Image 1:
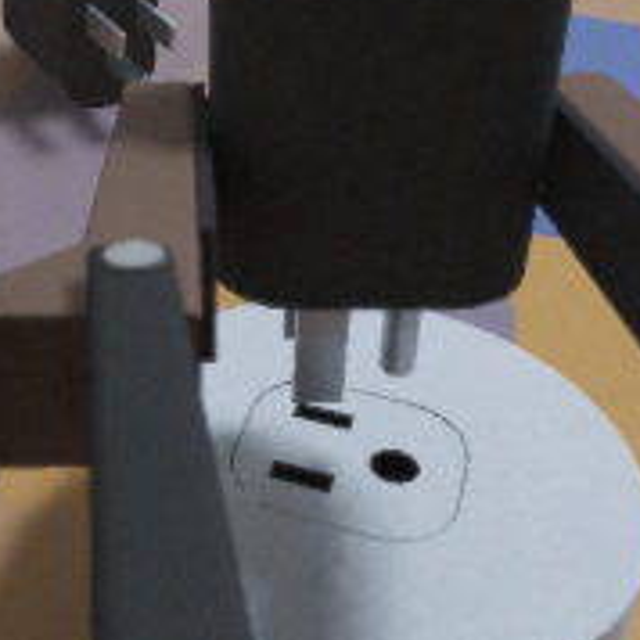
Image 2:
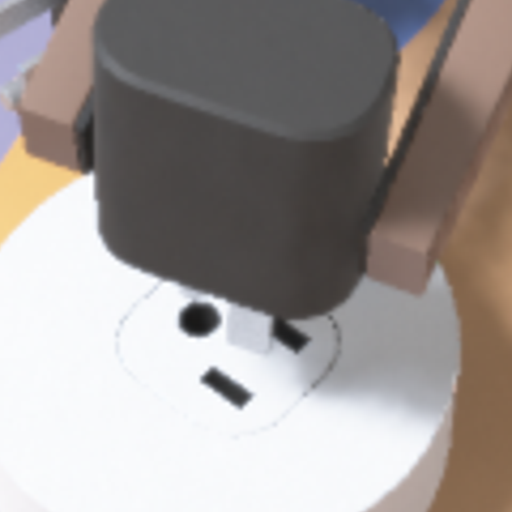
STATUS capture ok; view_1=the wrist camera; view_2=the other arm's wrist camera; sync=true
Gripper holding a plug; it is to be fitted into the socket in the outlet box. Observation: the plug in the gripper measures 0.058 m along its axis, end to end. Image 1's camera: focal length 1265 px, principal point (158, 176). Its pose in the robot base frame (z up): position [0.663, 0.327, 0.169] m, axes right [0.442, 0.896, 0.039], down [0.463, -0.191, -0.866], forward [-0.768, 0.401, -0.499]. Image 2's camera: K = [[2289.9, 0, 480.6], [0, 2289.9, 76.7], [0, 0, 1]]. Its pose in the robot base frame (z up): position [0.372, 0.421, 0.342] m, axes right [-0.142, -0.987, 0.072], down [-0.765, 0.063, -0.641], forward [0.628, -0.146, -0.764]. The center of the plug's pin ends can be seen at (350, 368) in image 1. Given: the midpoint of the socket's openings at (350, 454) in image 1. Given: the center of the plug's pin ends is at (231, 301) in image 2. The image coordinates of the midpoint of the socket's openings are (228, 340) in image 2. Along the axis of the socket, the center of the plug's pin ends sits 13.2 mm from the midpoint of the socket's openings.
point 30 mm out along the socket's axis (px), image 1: (378, 268)
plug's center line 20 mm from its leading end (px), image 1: (362, 238)
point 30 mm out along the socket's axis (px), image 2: (226, 221)
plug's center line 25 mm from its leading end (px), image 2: (237, 198)
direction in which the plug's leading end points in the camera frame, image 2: [-0.12, 0.64, 0.76]
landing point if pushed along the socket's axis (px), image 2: (232, 352)
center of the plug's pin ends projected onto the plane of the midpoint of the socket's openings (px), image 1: (339, 445)
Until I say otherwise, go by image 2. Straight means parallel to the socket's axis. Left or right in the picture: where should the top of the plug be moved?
Left
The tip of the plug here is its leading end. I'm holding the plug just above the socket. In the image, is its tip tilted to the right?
No
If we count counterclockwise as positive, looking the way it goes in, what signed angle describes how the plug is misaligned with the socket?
19°
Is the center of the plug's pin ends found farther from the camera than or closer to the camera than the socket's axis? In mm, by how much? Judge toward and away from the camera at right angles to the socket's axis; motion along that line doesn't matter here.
2.1 mm closer
